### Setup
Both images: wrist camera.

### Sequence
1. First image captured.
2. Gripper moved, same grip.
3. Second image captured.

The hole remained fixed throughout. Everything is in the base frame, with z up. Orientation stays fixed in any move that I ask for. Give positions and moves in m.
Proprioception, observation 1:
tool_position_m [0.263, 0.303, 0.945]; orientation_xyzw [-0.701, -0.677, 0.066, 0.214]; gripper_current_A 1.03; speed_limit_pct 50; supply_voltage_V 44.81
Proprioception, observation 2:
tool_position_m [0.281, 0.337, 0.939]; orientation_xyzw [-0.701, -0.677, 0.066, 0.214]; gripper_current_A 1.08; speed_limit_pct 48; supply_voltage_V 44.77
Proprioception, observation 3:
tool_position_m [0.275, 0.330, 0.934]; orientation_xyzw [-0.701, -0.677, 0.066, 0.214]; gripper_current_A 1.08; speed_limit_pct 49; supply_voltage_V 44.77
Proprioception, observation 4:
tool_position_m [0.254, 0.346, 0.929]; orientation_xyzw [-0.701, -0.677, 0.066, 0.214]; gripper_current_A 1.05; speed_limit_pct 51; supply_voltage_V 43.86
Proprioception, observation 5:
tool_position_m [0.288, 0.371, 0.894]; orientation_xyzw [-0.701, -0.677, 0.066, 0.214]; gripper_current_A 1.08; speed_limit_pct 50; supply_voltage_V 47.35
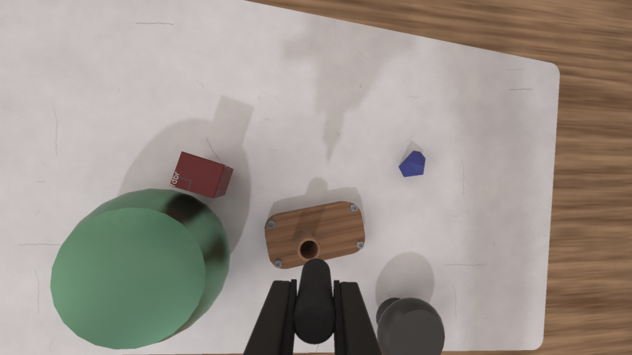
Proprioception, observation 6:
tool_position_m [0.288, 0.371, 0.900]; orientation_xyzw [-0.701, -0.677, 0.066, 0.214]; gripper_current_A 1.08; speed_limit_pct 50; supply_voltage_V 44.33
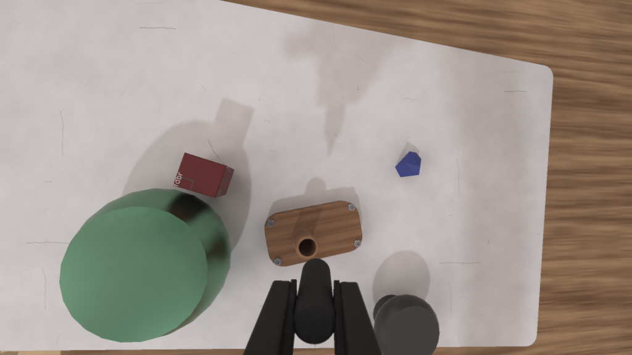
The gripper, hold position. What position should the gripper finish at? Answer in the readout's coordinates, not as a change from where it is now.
[0.288, 0.371, 0.900]
